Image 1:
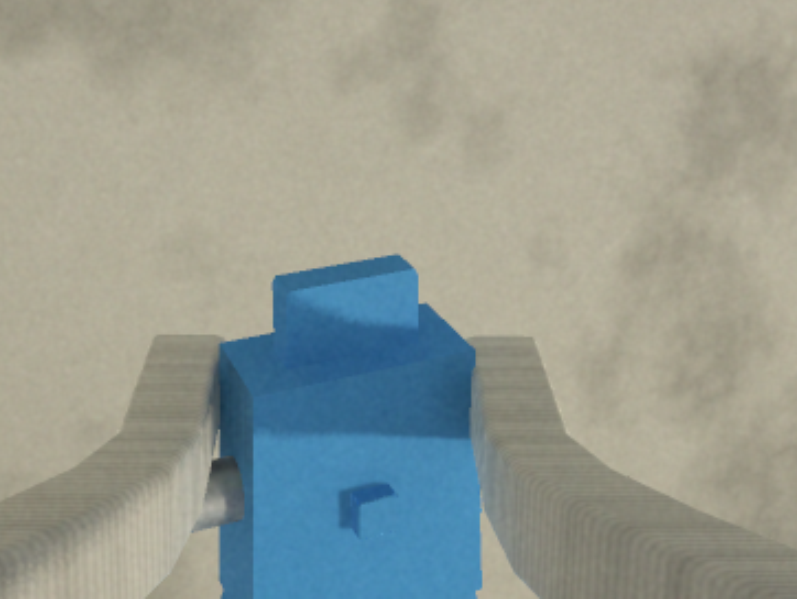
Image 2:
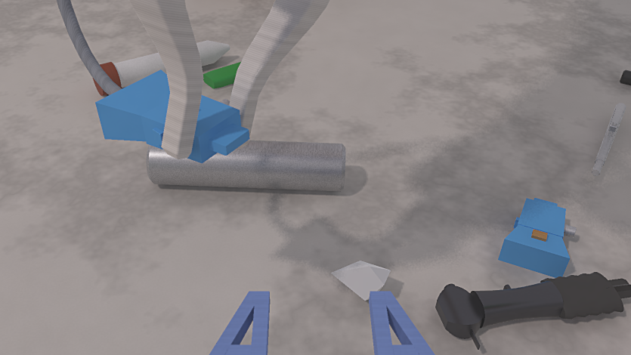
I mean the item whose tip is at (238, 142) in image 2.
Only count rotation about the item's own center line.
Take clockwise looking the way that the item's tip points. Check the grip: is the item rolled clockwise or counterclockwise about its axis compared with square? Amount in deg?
22° clockwise
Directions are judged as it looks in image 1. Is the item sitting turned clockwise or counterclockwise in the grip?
Counterclockwise
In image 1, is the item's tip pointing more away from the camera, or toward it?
Toward
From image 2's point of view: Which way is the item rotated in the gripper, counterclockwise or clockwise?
Counterclockwise
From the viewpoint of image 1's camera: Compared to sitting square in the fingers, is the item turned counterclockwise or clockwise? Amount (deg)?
22° counterclockwise
